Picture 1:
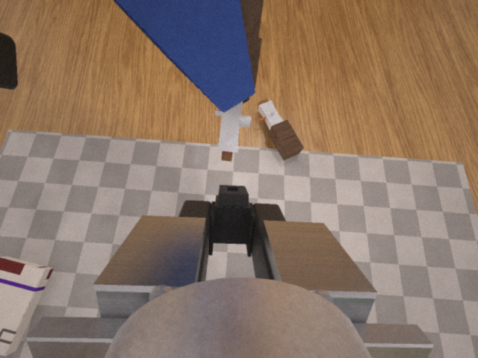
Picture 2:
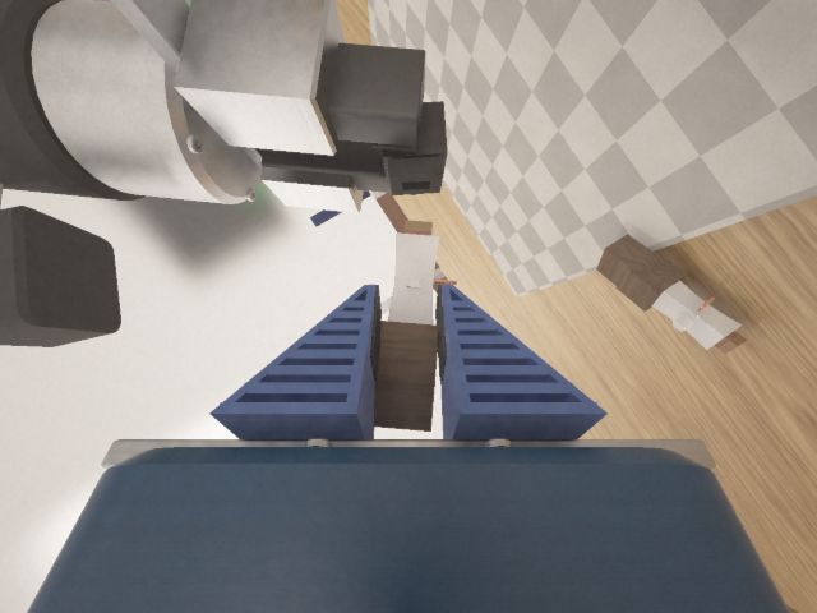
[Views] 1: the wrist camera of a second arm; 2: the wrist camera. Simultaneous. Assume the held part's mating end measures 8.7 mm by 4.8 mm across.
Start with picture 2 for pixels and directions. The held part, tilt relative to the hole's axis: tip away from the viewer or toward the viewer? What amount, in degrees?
3 degrees toward
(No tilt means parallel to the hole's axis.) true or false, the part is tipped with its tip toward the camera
true
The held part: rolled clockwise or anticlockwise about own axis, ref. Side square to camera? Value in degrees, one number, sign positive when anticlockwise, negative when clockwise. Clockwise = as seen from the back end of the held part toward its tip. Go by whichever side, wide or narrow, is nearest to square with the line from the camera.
0
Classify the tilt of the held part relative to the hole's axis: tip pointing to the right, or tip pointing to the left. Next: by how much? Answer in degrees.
8 degrees right
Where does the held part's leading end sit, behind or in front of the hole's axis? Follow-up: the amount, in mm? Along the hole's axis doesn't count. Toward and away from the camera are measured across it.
4.0 mm in front
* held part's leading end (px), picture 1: (226, 158)
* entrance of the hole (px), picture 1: (233, 188)
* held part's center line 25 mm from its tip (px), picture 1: (232, 104)
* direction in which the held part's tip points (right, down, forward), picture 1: [-0.11, 0.94, 0.32]
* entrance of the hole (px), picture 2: (416, 185)
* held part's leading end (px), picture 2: (418, 223)
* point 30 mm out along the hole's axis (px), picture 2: (421, 272)
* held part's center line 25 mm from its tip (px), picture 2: (412, 299)
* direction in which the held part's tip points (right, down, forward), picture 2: [0.09, -0.99, 0.05]
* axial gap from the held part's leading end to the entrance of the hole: 14.7 mm
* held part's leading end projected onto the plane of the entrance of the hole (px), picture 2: (416, 180)
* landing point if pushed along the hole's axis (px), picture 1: (224, 188)
